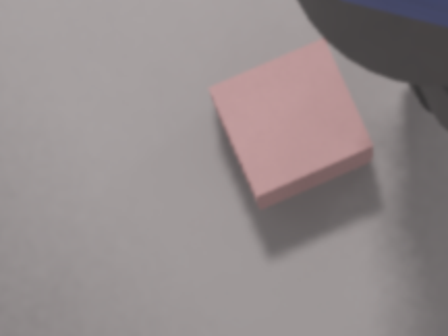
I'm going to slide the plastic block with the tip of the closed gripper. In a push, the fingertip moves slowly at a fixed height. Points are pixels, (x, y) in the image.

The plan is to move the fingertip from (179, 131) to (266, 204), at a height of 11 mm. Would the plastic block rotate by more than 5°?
Yes
